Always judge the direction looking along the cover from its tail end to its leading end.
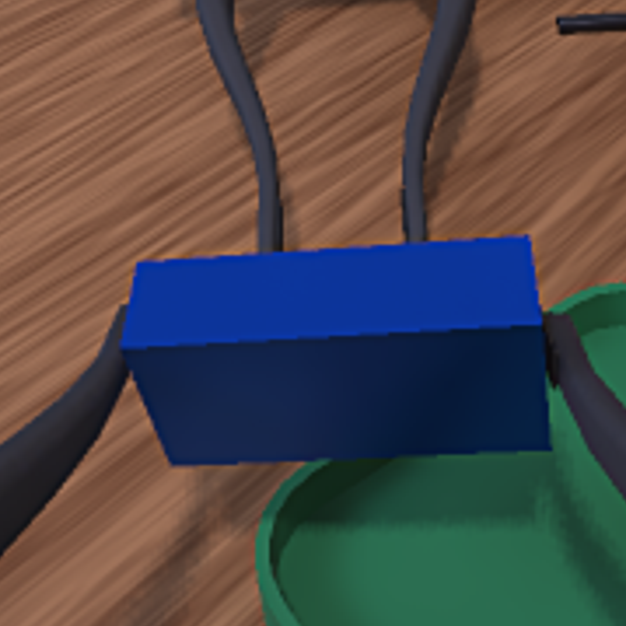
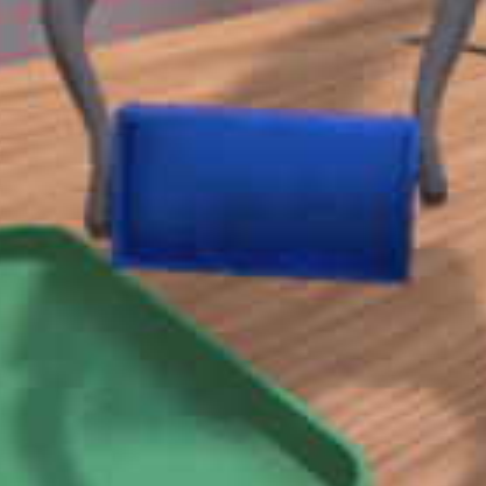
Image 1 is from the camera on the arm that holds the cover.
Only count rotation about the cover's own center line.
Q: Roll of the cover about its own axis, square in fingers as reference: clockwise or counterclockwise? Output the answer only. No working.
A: Counterclockwise
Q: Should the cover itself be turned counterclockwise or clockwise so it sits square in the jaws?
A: Clockwise
